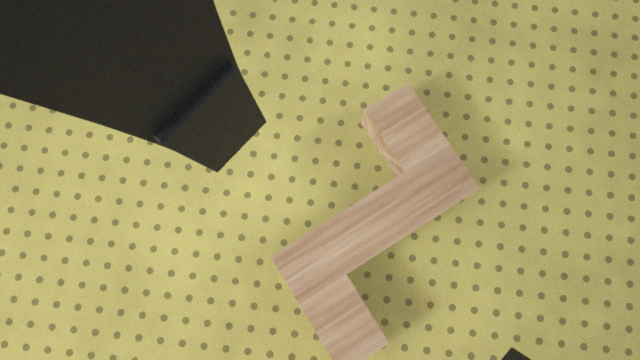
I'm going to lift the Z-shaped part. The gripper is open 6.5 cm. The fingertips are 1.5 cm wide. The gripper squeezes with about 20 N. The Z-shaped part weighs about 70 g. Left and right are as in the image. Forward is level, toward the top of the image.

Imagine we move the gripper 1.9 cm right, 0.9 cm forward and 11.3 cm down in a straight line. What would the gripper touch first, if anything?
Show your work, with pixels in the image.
Path of the gripper's tip: (360, 257) to (374, 219)
Height above the table: 13.7 cm to 2.5 cm
Nothing is in the way.
Answer: Nothing
